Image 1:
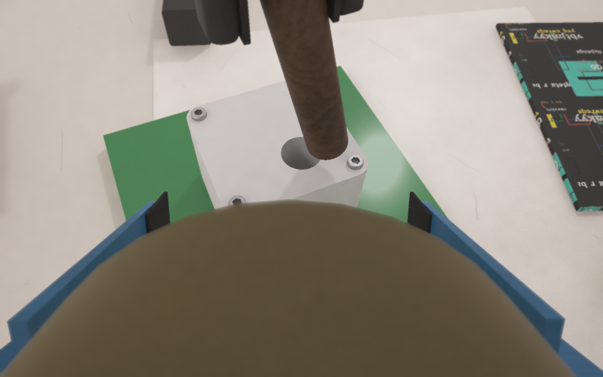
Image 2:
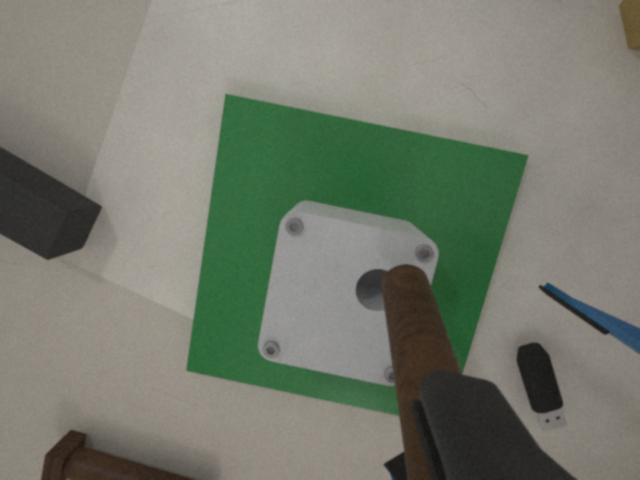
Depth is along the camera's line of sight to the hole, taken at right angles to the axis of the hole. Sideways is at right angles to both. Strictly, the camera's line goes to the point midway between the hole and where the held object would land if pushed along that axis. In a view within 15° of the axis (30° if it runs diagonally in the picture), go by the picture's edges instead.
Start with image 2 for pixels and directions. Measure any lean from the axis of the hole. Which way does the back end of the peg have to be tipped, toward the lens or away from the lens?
Toward the lens
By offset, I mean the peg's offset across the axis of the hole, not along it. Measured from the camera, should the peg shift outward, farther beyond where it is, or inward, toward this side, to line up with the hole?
Outward
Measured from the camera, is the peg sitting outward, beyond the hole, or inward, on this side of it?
Inward
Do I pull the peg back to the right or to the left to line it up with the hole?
left
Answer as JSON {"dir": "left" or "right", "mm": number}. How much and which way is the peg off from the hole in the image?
{"dir": "right", "mm": 9.6}
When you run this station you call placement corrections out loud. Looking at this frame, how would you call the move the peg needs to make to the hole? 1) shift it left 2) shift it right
1
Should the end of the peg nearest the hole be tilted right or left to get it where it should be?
left
